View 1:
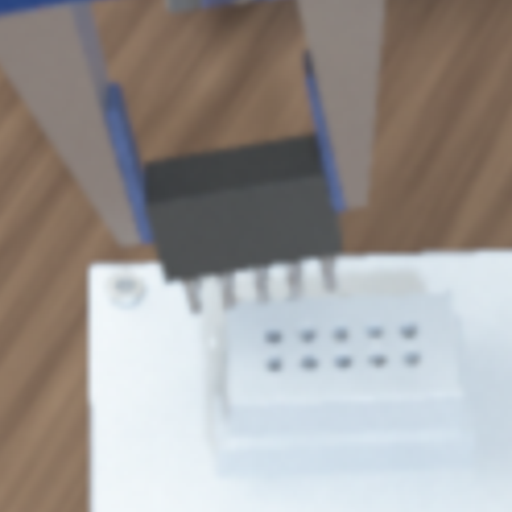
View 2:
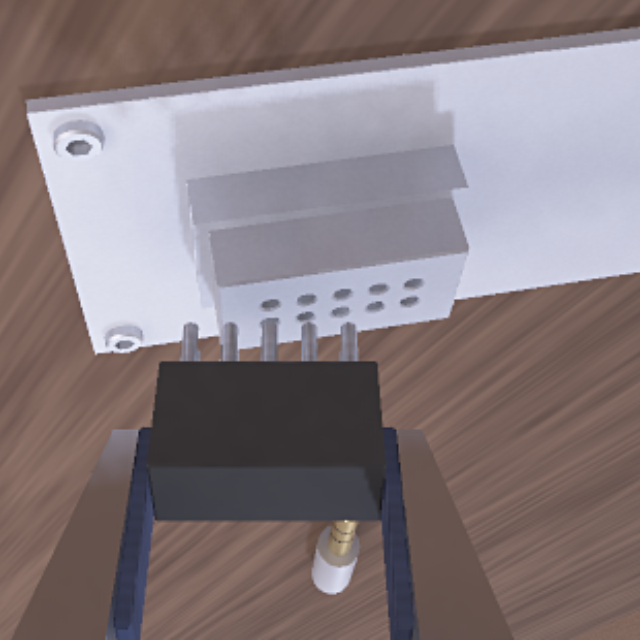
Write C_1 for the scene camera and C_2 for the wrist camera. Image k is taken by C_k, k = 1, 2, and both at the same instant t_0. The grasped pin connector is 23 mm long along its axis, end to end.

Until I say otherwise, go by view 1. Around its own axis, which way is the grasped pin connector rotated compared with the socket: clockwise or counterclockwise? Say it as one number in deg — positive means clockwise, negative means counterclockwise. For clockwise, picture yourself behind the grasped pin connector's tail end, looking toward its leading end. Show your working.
Across its leading end, its midline runs from (190, 301) to (337, 276)
Matched to the socket, that would run from (190, 301) to (337, 276)
So it's rolled about 0°
Answer: 0

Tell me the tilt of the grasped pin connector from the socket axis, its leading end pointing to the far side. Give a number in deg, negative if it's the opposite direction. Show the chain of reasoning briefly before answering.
Leading end at (263, 288)
20 mm back along its center line: (237, 182)
If it were straight, that would be at (263, 203)
The difference has a component of 24.3 px to the far side
At about 5.38 px/mm, that's 24.3 / 5.38 = 4.5 mm
Its tail end leans asin(4.5 / 20) = 13° that way, so its leading end points to the near side
Answer: -13

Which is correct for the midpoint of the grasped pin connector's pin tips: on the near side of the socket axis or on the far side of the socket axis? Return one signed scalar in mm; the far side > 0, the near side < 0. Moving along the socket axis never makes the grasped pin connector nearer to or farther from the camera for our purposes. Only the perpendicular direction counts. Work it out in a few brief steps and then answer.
View 1: leading end at (263, 288), socket at (341, 346)
View 2: leading end at (270, 340), socket at (341, 303)
Let g be the gap along the axis, d the offset away from view 1's camera, and s the offset to the right in view 1
s ≈ -11.7 mm
In view 1 it looks 8.1 mm out along the axis: 0.59 g + 0.8 d + 0.02 s = 8.1
In view 2 it looks 2.5 mm out along the axis: 0.89 g - 0.45 d + 0.11 s = 2.5
Solving: g = 6.9 mm, d = 5.3 mm
Answer: 5.3

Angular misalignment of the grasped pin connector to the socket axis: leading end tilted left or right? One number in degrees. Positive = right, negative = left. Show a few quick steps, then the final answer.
Leading end at (263, 288)
20 mm back along its center line: (237, 182)
If it were straight, that would be at (263, 203)
The difference has a component of 26.6 px left
At about 6.96 px/mm, that's 26.6 / 6.96 = 3.8 mm
Its tail end leans asin(3.8 / 20) = 11° that way, so its leading end points right
Answer: 11
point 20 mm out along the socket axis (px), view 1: (344, 263)
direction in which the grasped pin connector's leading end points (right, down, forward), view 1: [0.18, 0.80, 0.58]
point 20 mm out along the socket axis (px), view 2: (373, 439)
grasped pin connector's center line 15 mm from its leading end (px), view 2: (268, 437)
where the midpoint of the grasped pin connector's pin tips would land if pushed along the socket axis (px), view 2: (261, 294)
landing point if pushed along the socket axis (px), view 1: (263, 317)
